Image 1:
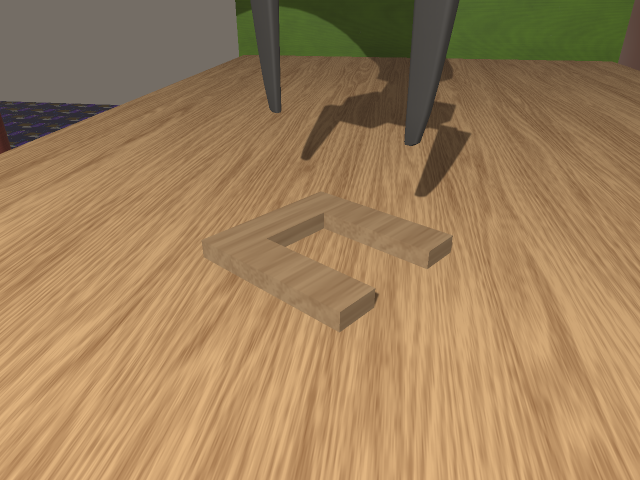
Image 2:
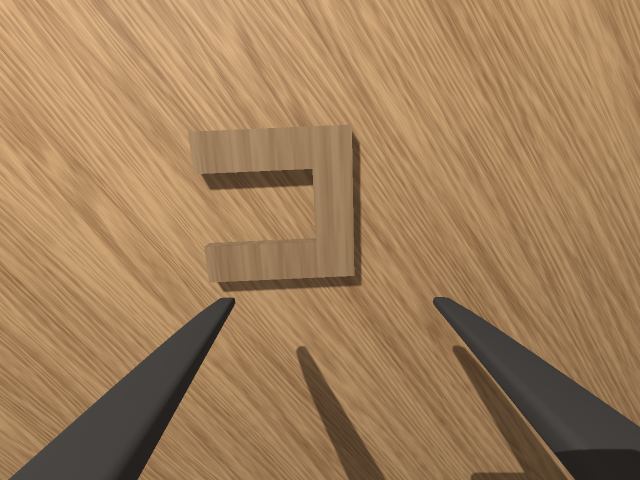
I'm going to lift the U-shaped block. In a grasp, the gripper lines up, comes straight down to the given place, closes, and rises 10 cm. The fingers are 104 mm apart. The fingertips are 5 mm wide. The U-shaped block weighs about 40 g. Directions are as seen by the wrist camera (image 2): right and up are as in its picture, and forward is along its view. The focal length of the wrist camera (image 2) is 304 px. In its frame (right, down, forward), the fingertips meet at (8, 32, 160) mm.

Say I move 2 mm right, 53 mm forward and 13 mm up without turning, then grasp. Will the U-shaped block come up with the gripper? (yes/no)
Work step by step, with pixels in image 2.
Open fingertips: (258, 267) and (407, 267)
Their height above the table: 4 mm
Way in: a finger hits the U-shaped block at (256, 268).
Answer: no
